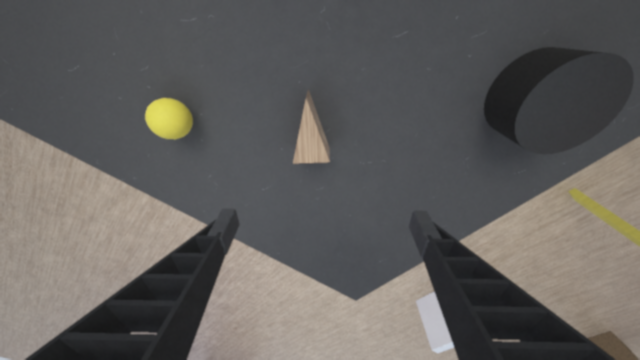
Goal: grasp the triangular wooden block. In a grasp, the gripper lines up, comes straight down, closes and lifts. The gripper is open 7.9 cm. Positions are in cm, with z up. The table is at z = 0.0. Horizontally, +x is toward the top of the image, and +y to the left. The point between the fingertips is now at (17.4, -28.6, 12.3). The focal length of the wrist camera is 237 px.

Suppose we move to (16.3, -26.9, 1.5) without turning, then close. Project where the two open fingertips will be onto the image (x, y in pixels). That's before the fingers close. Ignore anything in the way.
(258, 140) and (350, 140)

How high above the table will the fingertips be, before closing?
1.5 cm

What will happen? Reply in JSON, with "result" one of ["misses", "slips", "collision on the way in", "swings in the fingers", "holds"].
{"result": "holds"}
